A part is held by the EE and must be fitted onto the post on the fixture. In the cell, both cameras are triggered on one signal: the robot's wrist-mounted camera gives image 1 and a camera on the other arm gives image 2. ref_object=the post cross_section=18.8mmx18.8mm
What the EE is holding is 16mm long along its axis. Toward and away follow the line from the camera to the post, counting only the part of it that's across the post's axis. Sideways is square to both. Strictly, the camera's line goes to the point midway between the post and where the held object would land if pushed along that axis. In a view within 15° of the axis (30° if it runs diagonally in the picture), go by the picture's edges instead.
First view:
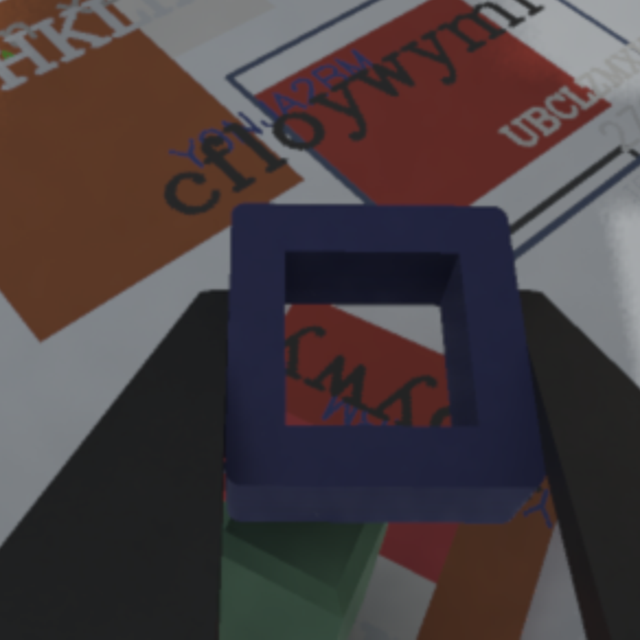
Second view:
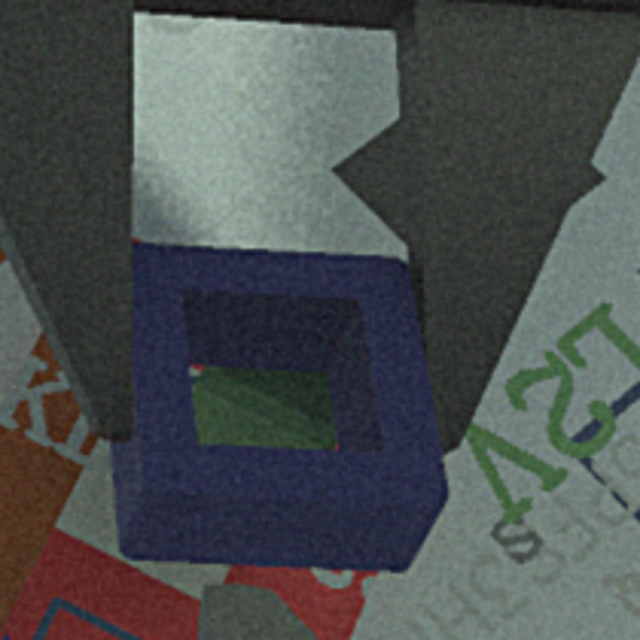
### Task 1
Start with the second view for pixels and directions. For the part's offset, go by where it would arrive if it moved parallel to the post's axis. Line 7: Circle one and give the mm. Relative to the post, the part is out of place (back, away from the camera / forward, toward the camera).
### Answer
Forward, toward the camera, 16.3 mm

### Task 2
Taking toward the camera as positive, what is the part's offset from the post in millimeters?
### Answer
16.3 mm

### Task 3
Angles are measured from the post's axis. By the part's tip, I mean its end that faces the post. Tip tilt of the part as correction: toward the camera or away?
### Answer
As correction, the tip should be tilted 10° away from the camera.

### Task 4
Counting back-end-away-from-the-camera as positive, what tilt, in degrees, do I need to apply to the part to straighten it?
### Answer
-10 degrees

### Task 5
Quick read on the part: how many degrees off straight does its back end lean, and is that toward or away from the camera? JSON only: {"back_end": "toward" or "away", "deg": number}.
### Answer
{"back_end": "away", "deg": 10}

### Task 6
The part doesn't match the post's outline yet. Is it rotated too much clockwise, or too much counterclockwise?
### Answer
It's rotated too much counterclockwise.

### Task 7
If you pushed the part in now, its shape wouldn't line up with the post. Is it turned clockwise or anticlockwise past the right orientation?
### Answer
It's turned anticlockwise past it.
